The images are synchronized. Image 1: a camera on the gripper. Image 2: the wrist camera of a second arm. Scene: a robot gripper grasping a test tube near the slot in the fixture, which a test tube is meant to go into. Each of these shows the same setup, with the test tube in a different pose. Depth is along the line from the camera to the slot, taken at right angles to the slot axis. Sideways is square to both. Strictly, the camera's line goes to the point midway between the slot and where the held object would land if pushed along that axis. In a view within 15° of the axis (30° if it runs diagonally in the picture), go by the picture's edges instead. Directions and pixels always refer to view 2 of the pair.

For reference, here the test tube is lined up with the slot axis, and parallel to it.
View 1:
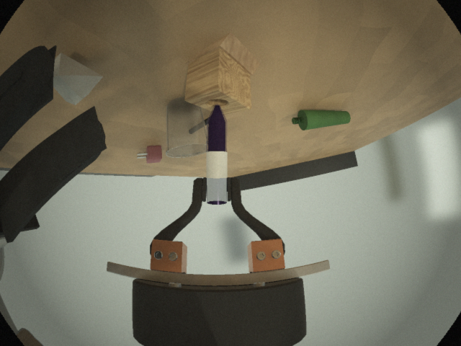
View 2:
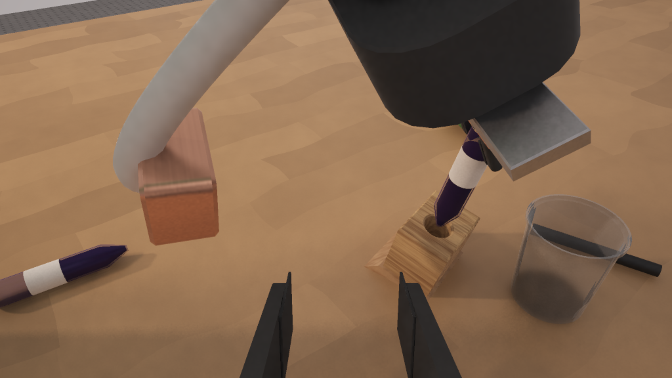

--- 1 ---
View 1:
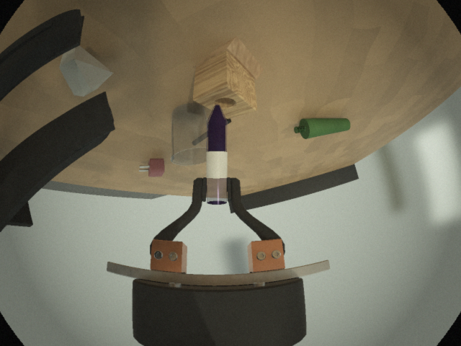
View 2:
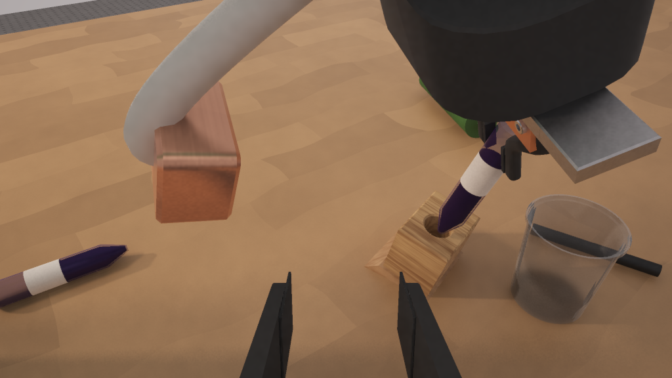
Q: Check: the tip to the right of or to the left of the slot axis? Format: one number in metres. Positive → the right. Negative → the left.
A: 0.0022
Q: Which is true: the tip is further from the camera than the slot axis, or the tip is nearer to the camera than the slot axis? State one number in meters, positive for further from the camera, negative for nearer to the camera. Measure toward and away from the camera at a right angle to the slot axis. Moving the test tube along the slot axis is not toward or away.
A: -0.0050
